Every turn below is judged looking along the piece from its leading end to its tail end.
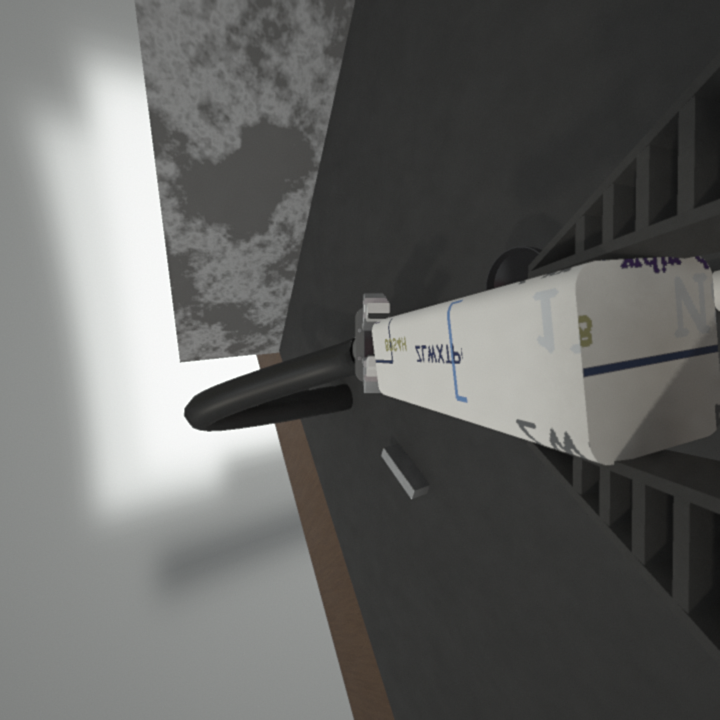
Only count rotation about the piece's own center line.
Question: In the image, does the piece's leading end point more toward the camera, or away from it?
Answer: away
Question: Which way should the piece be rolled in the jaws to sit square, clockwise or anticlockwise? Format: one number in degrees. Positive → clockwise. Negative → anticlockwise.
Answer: -7
